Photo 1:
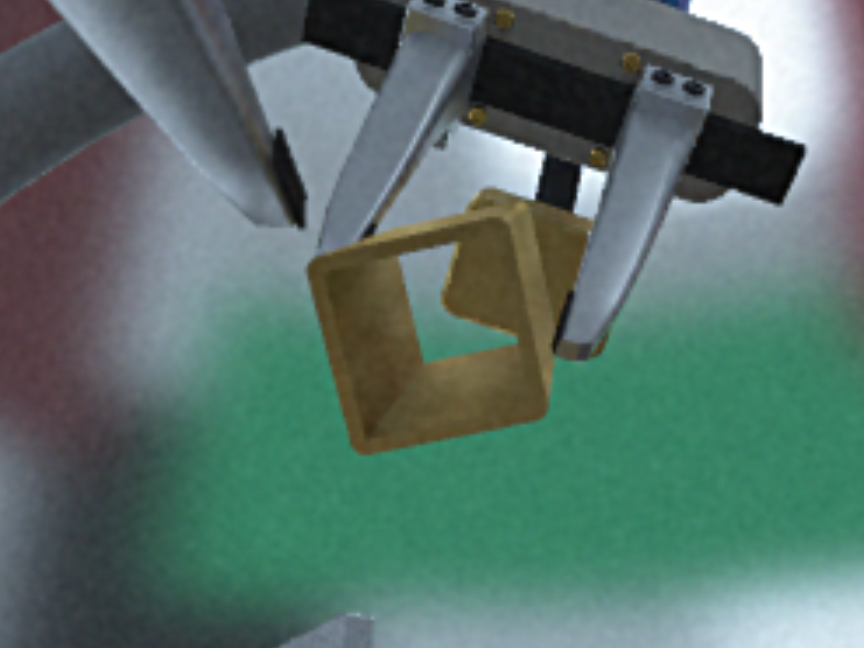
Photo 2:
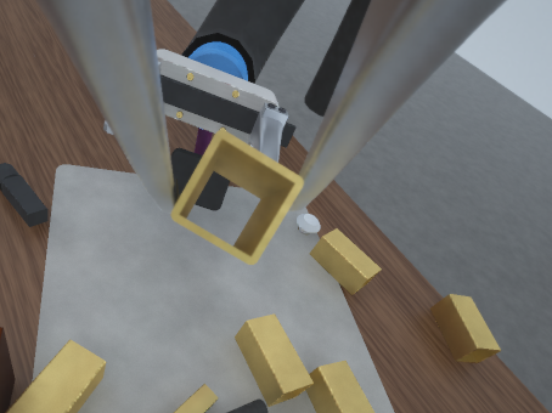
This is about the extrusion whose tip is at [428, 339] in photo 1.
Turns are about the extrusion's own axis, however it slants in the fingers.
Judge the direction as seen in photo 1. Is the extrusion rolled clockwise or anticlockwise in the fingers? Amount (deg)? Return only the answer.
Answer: 31 deg anticlockwise
